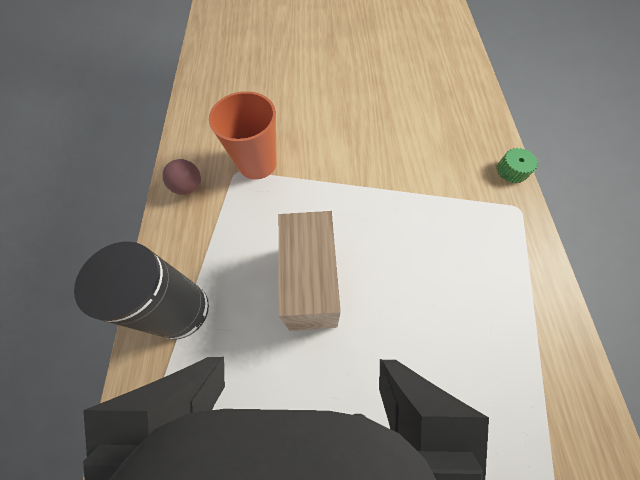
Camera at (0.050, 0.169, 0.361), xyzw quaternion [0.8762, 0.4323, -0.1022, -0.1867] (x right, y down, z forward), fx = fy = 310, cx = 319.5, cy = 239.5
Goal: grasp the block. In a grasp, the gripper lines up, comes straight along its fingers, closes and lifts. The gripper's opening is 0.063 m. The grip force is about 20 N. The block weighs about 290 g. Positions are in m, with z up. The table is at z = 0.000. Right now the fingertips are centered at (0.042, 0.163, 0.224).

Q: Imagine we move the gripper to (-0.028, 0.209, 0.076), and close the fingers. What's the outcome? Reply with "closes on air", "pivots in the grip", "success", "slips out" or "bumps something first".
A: success

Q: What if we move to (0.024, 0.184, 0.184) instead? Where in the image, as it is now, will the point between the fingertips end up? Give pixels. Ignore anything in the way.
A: (318, 323)

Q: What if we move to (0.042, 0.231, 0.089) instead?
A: (376, 324)

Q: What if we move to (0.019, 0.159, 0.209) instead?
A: (267, 337)

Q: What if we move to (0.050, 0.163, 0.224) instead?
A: (313, 390)
